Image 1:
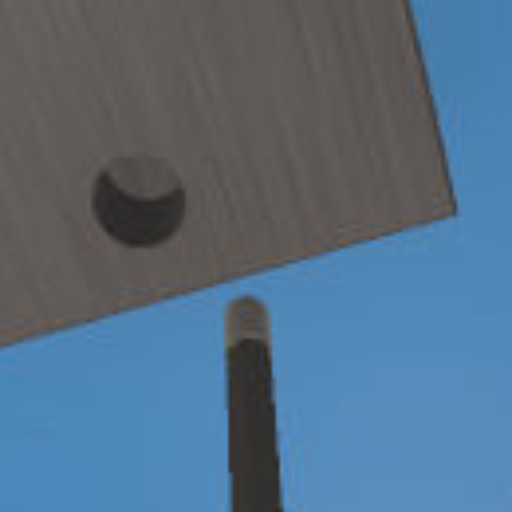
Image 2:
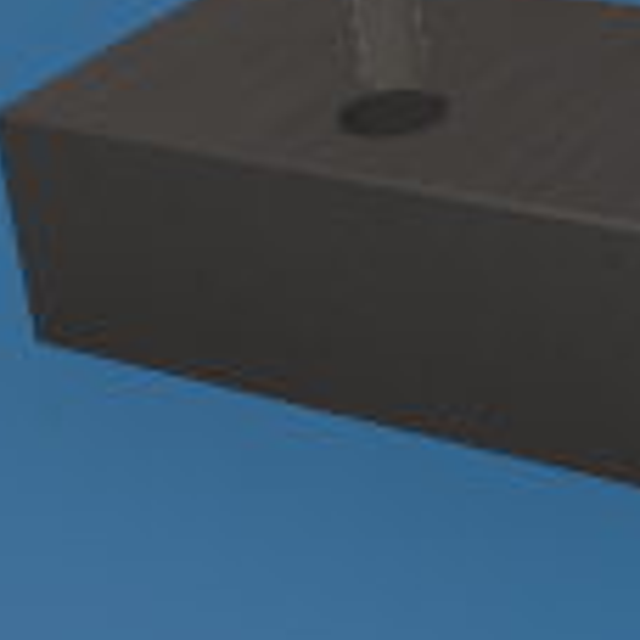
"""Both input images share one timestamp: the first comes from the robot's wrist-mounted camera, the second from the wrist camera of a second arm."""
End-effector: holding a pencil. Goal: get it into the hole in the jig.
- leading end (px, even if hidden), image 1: (246, 314)
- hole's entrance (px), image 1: (138, 202)
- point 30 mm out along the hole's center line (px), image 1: (126, 279)
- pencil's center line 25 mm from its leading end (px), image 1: (250, 390)
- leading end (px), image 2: (395, 80)
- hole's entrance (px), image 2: (393, 111)
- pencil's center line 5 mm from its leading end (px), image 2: (391, 43)
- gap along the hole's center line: 14 mm
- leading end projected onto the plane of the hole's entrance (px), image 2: (407, 184)
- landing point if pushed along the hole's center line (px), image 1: (247, 278)
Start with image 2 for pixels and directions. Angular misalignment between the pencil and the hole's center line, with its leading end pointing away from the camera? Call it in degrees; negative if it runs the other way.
2.6
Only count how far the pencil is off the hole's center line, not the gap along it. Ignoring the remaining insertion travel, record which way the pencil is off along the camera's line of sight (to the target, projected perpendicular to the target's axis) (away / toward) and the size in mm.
Toward, 22 mm
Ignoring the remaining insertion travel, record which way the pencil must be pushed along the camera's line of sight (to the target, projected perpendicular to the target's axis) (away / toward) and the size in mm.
Away, 22 mm
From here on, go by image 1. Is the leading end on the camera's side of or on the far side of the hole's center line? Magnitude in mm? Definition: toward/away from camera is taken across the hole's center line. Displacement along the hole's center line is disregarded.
11 mm to the far side
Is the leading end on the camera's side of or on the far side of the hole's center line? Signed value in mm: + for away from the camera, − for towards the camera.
11
